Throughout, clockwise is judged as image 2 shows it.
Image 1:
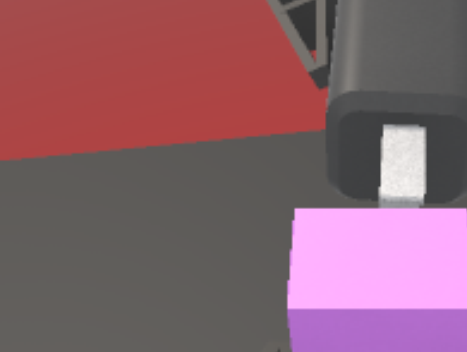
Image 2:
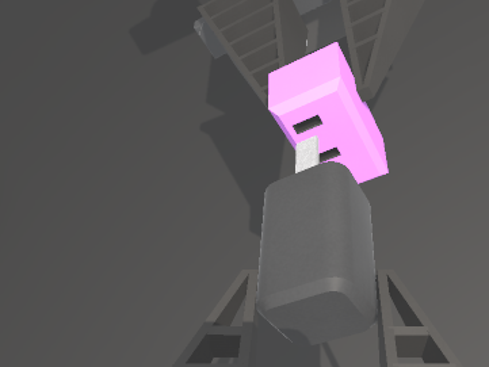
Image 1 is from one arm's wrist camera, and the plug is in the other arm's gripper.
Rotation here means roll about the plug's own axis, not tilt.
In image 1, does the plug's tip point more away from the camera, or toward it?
toward
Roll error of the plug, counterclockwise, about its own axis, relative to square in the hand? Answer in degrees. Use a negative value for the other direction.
+27.4
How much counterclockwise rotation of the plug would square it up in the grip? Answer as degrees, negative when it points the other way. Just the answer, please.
-27.4
